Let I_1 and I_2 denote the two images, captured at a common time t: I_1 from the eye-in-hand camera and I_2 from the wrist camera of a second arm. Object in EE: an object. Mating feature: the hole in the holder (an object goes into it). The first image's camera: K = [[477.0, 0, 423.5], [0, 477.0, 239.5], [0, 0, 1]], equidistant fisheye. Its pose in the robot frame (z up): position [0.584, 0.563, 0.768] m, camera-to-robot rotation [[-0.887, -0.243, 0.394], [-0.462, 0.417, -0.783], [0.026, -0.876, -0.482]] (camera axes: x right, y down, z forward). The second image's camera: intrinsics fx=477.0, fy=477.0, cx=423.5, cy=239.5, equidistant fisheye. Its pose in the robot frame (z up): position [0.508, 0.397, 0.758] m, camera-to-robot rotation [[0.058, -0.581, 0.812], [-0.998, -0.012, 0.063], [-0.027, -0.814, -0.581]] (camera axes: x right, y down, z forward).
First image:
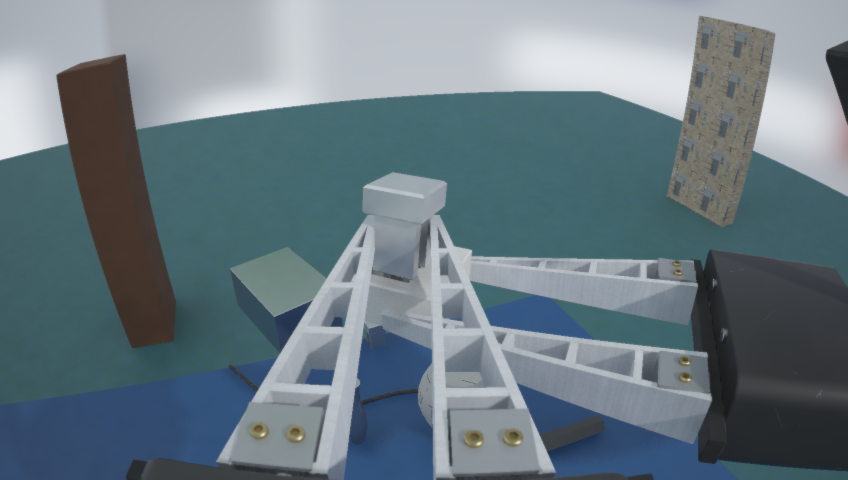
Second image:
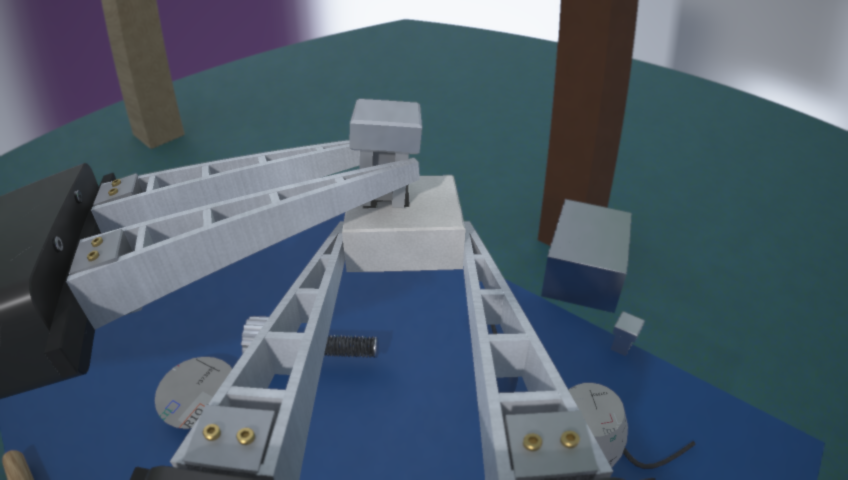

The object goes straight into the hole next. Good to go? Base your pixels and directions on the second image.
Not yet. Swing the object's back end 5 deg left, pivoting on its leading end. Move the object 1.8 mm right and 2.8 mm away from the camera. Then slide it straight in.
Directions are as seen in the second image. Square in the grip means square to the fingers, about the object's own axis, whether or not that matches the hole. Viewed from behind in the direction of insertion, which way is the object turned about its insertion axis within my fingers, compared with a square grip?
Clockwise
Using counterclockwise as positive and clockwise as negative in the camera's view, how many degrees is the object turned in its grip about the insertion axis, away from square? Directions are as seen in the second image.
-22°
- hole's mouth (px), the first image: (396, 267)
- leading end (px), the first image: (401, 267)
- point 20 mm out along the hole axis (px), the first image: (396, 222)
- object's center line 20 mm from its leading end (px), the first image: (404, 219)
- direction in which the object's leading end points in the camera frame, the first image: [-0.07, 0.92, 0.38]
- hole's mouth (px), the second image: (386, 195)
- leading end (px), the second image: (381, 196)
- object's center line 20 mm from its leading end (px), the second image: (384, 148)
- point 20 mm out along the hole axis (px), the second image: (384, 148)
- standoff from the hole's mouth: 1.6 mm
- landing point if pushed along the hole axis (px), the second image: (382, 199)
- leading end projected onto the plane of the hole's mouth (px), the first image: (401, 270)
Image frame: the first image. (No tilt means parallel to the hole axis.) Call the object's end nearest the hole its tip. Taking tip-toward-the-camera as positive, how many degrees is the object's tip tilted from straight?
5 degrees
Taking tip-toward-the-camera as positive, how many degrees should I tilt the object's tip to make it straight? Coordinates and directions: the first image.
-5 degrees
